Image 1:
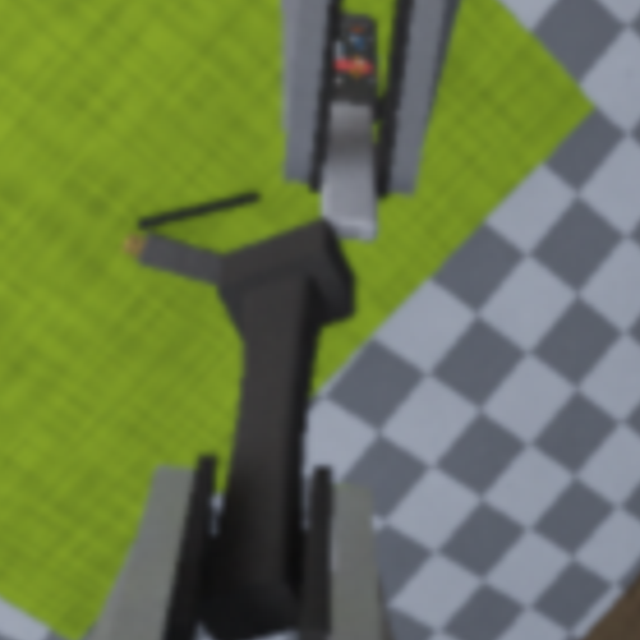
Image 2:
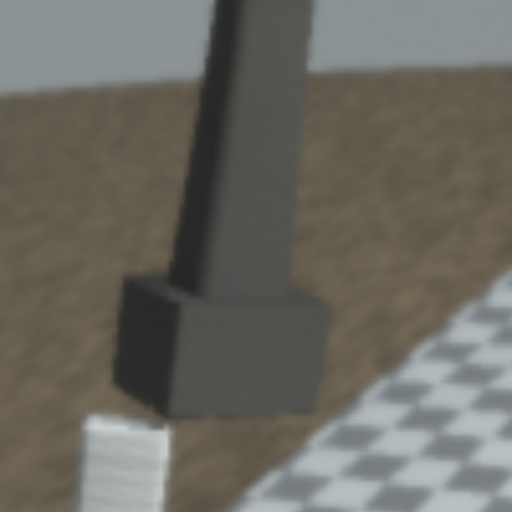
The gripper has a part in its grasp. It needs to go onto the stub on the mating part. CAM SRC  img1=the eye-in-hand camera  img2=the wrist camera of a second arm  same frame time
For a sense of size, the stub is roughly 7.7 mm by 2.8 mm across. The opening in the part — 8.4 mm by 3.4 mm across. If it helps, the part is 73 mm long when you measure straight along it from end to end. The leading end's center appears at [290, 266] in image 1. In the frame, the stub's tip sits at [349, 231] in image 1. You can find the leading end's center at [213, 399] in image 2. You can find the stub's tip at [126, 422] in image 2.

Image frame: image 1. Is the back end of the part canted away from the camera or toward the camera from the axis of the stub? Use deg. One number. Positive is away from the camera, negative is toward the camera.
5

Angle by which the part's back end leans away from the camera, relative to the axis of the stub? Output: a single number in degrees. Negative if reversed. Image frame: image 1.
5

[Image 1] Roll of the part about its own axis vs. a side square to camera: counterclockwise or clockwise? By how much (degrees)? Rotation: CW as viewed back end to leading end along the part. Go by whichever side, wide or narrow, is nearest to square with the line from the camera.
29° counterclockwise

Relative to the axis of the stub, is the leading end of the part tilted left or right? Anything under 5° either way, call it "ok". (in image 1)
ok

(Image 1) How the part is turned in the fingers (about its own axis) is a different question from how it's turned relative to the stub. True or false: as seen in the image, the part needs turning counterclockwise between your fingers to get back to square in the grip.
False

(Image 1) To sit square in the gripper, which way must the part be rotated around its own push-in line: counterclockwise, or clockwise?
It must be rotated clockwise, by 29 degrees.

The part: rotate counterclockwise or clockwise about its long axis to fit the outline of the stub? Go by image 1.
clockwise

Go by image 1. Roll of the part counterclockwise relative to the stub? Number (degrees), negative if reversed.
29

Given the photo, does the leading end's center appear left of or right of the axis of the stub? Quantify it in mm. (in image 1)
7.8 mm left

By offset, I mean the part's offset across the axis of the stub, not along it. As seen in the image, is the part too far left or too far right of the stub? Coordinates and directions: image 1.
Too far left

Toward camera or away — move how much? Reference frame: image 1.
5.5 mm toward the camera.

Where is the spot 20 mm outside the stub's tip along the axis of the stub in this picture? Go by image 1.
[348, 290]

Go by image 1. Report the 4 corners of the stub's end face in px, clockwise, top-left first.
[325, 222], [374, 228], [372, 239], [324, 234]

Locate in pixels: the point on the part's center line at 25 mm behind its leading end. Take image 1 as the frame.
[279, 360]

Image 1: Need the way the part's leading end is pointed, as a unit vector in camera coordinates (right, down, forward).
[0.07, -0.62, 0.78]

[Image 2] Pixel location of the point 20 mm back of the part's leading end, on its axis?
[241, 182]

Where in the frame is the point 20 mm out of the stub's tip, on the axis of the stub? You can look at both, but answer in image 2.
[151, 201]

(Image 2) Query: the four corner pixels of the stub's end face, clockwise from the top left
[89, 414], [165, 423], [164, 430], [88, 422]

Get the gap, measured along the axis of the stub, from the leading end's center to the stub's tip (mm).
0.9

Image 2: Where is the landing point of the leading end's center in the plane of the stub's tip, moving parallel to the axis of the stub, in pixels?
[212, 408]

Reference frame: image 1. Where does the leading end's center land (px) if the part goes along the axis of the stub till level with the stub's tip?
[290, 264]
